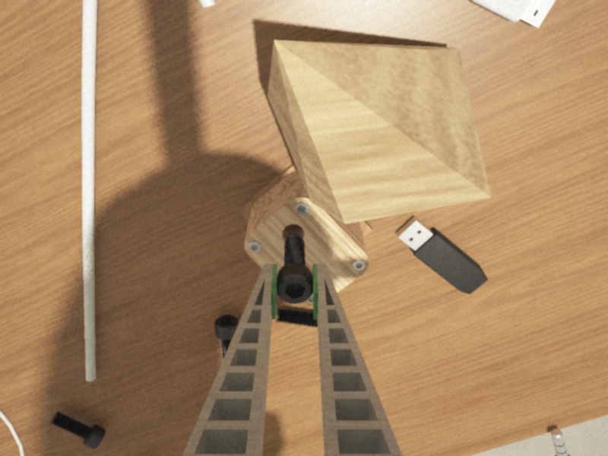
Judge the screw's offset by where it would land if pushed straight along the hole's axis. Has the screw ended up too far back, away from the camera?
No

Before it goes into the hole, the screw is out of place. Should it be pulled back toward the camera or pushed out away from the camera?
Pushed out
